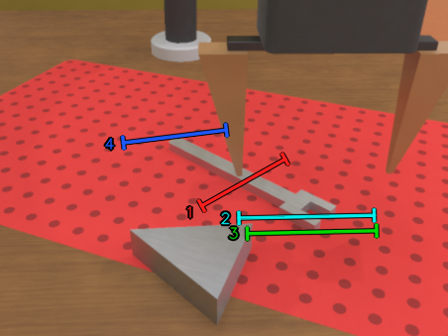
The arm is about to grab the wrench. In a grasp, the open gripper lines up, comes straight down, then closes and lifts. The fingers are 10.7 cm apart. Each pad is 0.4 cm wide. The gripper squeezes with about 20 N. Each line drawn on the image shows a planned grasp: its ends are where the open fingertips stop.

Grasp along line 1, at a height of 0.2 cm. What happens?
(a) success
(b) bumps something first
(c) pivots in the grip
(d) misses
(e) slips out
a
